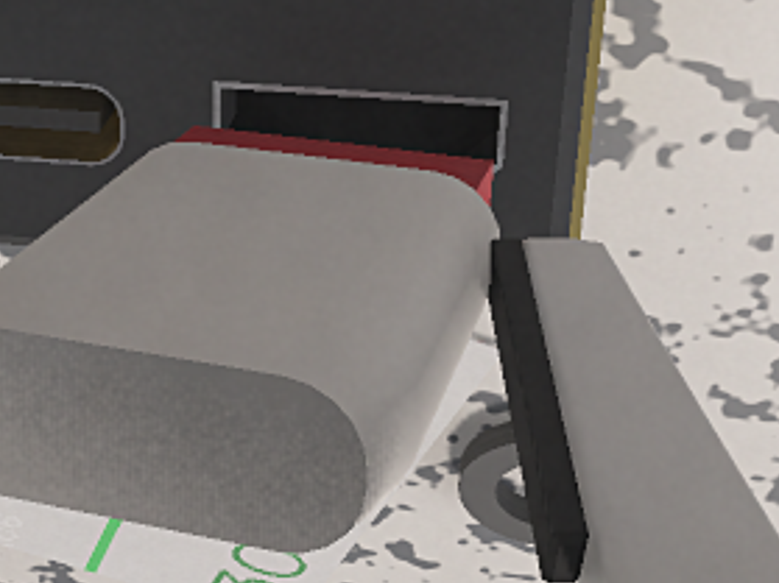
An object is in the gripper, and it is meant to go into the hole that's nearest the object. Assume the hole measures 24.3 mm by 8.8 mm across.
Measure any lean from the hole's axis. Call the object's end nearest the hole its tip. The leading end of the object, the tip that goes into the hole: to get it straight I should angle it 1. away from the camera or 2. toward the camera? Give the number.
2
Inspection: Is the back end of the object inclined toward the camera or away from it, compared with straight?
The back end is inclined 1.8° toward the camera.
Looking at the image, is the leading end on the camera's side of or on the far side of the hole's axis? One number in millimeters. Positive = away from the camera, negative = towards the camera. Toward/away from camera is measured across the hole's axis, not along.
-2
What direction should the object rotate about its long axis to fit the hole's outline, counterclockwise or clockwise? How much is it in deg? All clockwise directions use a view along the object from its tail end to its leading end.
0.5 deg clockwise
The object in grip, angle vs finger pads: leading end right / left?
right
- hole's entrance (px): (356, 143)
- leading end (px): (338, 192)
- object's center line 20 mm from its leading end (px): (258, 288)
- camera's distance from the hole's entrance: 13.2 cm
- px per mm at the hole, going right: 11.4
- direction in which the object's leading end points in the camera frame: [0.32, -0.31, 0.89]
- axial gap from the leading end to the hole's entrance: 15 mm
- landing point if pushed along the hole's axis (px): (357, 122)
